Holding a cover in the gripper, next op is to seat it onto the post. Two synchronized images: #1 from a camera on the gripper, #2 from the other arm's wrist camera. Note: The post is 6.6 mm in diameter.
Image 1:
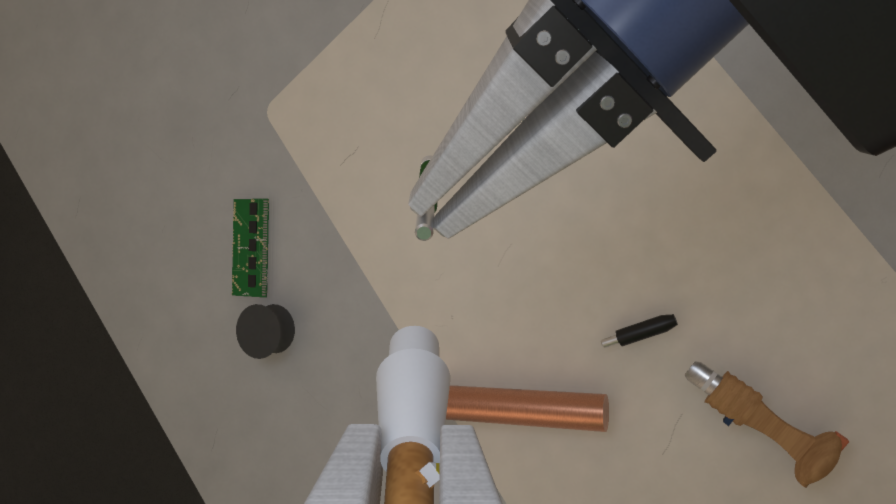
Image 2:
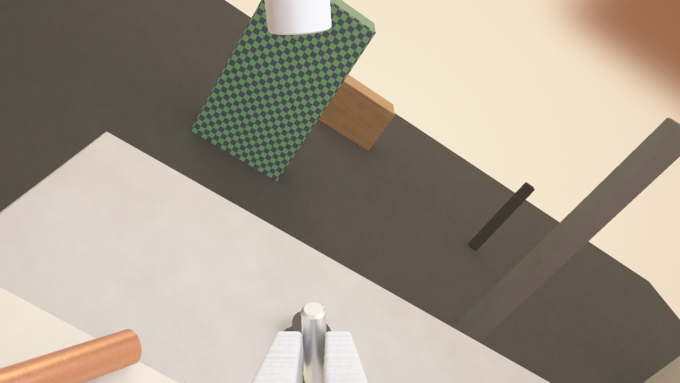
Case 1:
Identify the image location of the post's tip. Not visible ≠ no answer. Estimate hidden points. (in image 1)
x=423, y=233

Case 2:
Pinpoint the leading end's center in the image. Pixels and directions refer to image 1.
x=414, y=345

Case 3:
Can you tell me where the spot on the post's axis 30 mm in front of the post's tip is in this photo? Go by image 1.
x=420, y=270

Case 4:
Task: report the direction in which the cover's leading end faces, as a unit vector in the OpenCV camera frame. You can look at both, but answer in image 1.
[-0.03, -0.46, 0.89]

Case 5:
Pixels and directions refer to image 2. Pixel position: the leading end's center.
x=299, y=29

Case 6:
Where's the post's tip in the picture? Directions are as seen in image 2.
x=313, y=308

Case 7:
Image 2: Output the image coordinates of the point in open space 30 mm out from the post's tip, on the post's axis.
x=310, y=208

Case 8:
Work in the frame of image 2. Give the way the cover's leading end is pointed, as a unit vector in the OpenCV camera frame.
[0.05, 0.89, 0.45]

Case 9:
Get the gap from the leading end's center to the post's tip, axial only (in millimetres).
70 mm

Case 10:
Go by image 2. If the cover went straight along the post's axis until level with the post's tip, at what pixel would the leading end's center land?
x=309, y=305

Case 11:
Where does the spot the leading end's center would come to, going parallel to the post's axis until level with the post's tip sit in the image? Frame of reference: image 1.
x=423, y=237

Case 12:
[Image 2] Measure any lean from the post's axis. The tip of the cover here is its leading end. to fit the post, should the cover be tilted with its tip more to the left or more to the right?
left

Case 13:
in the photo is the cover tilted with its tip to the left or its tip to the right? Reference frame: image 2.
right

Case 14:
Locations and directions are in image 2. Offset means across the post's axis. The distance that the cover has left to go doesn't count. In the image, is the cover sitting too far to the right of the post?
No

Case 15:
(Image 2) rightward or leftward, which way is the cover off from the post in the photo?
leftward

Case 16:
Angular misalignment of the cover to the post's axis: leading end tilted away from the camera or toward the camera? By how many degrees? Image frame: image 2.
Toward, 1°

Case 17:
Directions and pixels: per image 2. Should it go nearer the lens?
Yes

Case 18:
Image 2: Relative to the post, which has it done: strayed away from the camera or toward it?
away

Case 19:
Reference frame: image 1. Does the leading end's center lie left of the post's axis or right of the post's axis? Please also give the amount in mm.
0 mm
